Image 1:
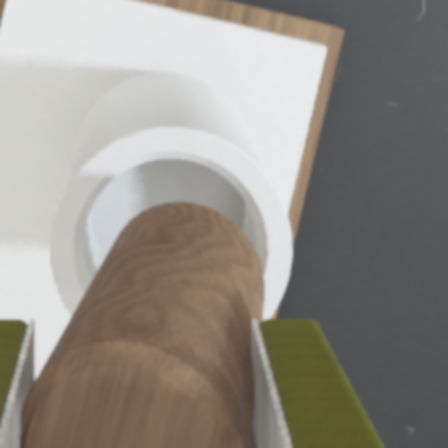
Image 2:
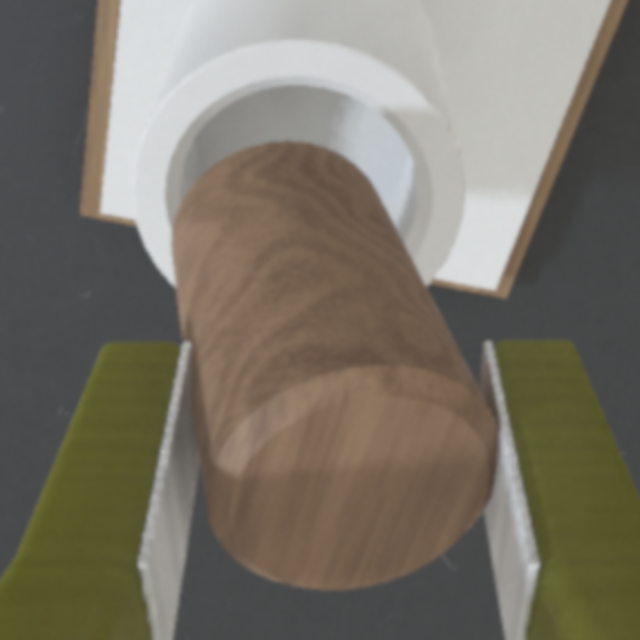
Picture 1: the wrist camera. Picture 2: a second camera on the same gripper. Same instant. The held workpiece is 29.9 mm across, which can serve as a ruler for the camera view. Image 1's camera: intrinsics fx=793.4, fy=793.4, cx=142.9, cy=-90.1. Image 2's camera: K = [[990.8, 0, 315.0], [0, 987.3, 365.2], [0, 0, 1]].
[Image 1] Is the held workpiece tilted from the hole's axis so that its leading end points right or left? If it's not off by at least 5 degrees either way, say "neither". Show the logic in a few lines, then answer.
Leading end at (186, 276)
30 mm back along its center line: (157, 367)
If it were straight, that would be at (196, 368)
The difference has a component of 39.2 px left
At about 6.6 px/mm, that's 39.2 / 6.6 = 5.9 mm
Its back end leans asin(5.9 / 30) = 11° that way, so its leading end points right
Answer: right
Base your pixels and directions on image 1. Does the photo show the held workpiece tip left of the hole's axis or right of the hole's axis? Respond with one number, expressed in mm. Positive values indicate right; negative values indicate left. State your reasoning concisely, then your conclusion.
Leading end at (186, 276), hole at (170, 249)
Gap along the axis ≈ 10.2 mm
Pushed straight in, it lands at (183, 253)
Its miss has a component of 12.1 px right
Scale that way ≈ 4.96 px/mm
Offset = 12.1 / 4.96 = 2.4 mm
Answer: 2.4
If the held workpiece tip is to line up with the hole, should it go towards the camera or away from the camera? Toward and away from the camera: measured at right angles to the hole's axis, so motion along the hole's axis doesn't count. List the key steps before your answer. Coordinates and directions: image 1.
Image 1: leading end at (186, 276), hole at (170, 249)
Image 2: leading end at (278, 235), hole at (298, 205)
Let g be the gap along the axis, d the offset away from image 1's camera, and s the offset to the right in image 1
s ≈ 2.4 mm
In image 1 it looks 5.0 mm out along the axis: 0.39 g + 0.92 d - 0.02 s = 5.0
In image 2 it looks 4.3 mm out along the axis: 0.48 g - 0.87 d + 0.16 s = 4.3
Solving: g = 10.2 mm, d = 1.1 mm
Answer: towards
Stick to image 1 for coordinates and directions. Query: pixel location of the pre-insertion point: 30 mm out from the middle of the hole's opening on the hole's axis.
(177, 327)
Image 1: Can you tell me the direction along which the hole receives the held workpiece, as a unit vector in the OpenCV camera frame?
[0.00, 0.00, 1.00]
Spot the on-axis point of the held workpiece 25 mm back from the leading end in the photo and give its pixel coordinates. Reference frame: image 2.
(310, 338)
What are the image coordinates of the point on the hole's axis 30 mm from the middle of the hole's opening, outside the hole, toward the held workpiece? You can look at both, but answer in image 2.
(291, 322)
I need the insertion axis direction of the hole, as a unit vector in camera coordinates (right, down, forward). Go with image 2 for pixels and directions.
[0.01, -0.61, 0.79]
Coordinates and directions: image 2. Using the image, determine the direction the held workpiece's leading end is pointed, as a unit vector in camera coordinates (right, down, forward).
[-0.18, -0.59, 0.78]
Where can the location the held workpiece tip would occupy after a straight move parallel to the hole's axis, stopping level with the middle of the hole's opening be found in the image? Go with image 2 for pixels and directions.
(281, 200)
